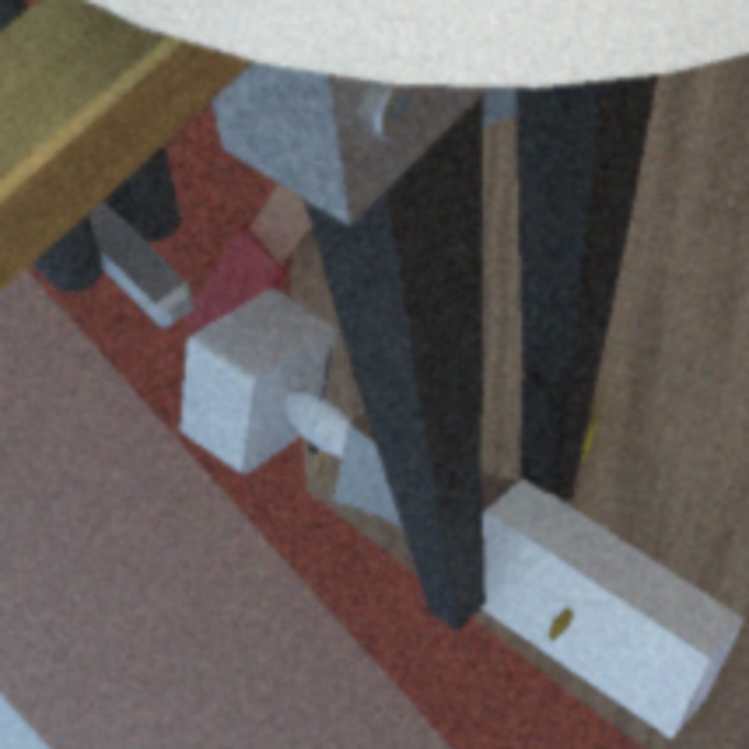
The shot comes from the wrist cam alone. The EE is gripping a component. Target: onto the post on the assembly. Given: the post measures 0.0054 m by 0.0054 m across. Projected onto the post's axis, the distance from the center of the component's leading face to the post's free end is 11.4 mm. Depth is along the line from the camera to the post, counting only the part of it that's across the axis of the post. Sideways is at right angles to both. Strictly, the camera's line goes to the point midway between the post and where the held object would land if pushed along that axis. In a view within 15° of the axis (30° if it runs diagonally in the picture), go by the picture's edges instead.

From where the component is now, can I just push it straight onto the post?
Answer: No. Swing the component's rear end 10° down in the image and 3° toward the camera, pivoting on its leading end. Turn it 21° counterclockwise, as seen from its rear end. Shift the component 1.3 mm away from the camera. Then slide it straight on.
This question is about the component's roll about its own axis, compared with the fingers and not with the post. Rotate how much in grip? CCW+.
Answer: +21°
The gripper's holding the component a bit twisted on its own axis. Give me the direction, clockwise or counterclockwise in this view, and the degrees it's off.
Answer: Clockwise, 21°
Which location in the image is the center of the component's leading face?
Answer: (226, 359)
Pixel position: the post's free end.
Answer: (180, 310)
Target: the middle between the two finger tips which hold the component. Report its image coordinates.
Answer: (503, 559)
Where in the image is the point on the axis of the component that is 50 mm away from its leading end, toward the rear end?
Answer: (531, 562)
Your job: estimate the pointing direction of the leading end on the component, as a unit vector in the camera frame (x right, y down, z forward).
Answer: [-0.80, -0.53, 0.29]
